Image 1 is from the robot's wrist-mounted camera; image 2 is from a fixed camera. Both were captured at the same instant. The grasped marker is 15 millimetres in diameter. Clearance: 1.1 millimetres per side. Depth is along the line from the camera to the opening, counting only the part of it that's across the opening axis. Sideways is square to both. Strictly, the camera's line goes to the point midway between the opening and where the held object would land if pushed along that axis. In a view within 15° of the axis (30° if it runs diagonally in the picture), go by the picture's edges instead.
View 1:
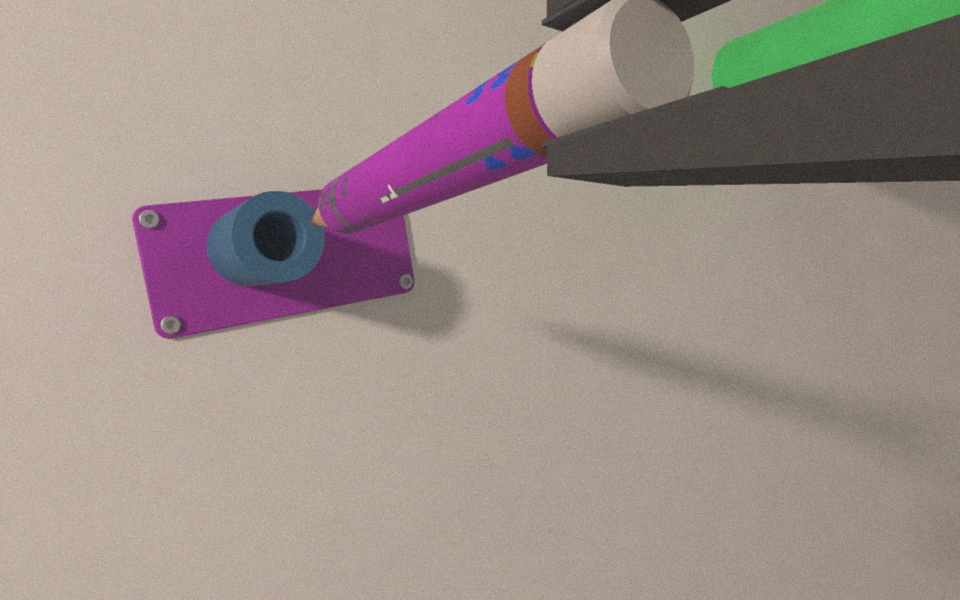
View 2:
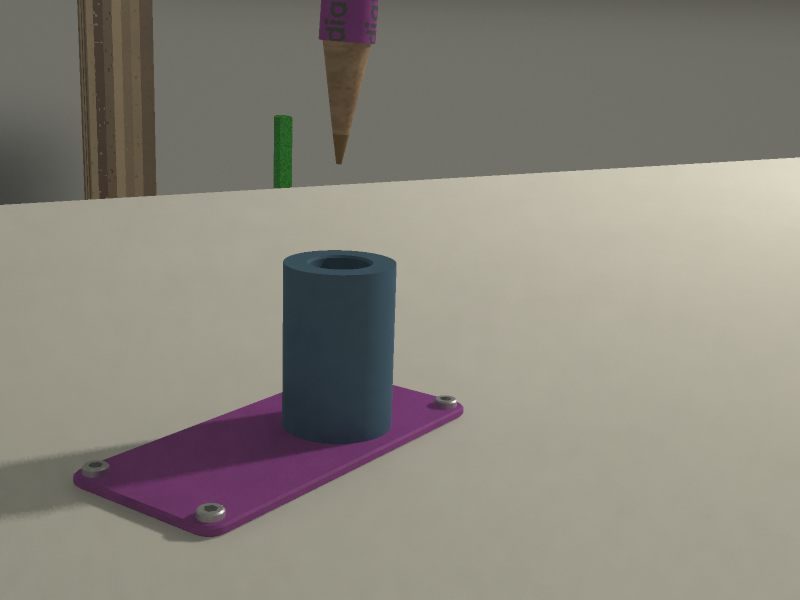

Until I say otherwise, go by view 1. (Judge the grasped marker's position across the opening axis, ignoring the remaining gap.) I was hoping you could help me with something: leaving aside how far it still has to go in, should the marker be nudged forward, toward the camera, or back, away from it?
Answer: forward
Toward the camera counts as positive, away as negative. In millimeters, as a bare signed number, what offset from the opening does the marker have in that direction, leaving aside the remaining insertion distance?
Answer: -3.6
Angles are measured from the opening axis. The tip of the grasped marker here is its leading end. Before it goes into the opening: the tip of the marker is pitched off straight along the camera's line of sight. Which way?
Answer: Away from the lens
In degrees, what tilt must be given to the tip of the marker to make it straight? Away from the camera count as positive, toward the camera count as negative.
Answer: -2.4°
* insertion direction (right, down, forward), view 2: [-0.03, 0.97, 0.25]
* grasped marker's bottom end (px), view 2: (338, 164)
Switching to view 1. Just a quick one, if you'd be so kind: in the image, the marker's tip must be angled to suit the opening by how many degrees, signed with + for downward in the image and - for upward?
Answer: -1.8°
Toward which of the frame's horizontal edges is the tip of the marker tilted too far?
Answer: Toward the bottom edge
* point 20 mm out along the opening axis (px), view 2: (341, 190)
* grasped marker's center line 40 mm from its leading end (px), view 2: (349, 11)
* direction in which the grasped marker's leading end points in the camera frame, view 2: [-0.08, 0.97, 0.23]
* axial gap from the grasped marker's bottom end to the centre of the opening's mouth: 27.9 mm
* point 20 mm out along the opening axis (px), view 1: (296, 230)
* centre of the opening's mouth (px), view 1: (279, 236)
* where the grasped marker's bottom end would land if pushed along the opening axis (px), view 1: (288, 231)
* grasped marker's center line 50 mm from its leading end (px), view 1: (368, 195)
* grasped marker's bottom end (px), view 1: (313, 221)
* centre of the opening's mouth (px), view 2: (340, 262)
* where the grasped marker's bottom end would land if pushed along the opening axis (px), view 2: (336, 264)
